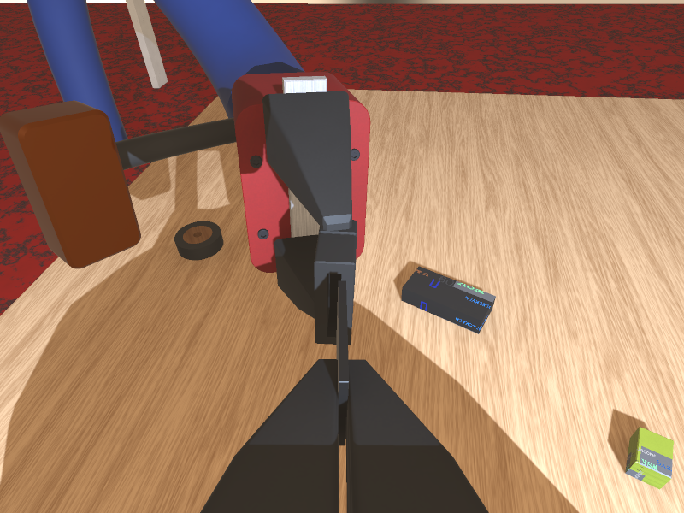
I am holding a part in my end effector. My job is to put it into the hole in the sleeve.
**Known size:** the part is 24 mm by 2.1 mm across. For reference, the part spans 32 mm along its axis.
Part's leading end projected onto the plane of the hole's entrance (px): (342, 294)
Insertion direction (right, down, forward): [0.05, -0.60, 0.80]
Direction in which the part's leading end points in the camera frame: [-0.01, -0.60, 0.80]
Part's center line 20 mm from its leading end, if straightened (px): (336, 372)
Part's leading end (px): (340, 313)
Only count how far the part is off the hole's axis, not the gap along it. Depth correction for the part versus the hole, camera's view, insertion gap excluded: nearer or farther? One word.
farther
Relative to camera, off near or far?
Near
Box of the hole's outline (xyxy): [326, 273, 341, 337]
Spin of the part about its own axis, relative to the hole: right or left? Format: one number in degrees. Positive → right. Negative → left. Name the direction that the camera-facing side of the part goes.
0
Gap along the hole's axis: 8 mm
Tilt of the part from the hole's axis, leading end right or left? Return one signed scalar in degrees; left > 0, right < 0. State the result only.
3
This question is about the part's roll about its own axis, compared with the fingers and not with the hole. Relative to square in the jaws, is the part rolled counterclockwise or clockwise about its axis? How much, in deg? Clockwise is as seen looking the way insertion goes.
0°
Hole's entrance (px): (333, 307)
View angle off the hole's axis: 44°
